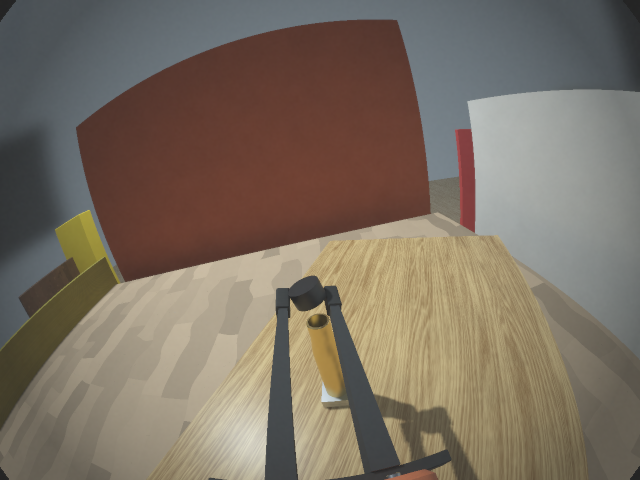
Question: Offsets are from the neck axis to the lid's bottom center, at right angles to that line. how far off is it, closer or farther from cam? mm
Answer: closer, 5 mm
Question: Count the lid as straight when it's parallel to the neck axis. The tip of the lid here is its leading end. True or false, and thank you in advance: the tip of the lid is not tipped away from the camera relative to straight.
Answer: True
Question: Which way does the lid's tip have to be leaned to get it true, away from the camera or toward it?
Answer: Away
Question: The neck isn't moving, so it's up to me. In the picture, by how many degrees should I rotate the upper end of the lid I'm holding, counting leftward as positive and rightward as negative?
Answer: -13°
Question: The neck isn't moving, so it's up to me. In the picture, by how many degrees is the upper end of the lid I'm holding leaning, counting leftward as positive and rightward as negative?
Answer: 13°
